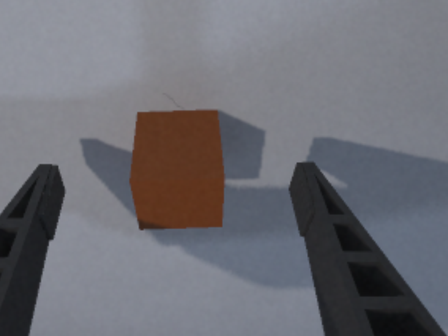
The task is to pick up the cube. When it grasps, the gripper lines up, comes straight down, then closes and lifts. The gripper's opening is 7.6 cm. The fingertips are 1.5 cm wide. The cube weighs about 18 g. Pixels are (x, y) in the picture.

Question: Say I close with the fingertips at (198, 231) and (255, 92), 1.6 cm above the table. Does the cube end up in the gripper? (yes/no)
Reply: yes
